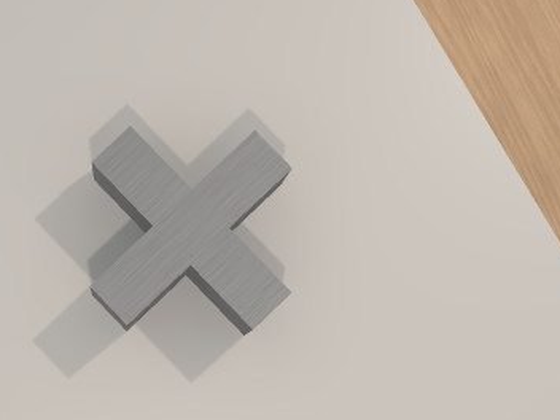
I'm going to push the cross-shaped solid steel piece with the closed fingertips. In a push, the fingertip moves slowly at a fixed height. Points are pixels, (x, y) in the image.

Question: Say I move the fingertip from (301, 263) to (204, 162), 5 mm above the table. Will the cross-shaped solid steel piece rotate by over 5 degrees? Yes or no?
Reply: Yes
